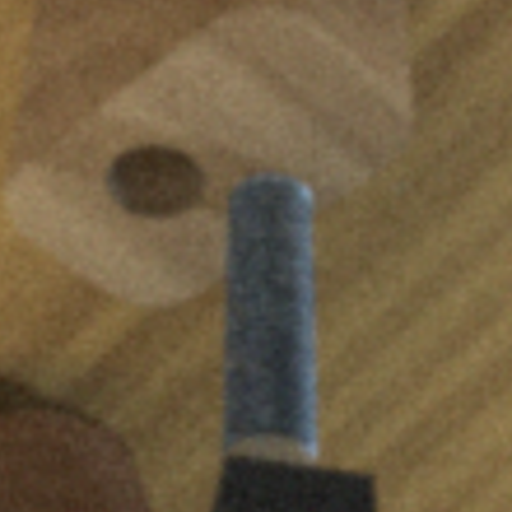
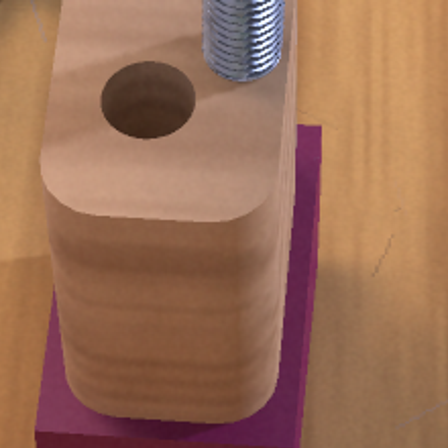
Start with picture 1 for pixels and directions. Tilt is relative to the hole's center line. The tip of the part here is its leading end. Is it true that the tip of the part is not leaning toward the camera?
No
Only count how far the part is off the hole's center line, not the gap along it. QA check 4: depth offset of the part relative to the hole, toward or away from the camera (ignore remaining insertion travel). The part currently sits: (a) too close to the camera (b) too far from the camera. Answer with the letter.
b
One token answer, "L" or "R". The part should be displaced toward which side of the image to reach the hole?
L
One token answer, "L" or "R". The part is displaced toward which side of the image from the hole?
R
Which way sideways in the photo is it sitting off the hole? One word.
right
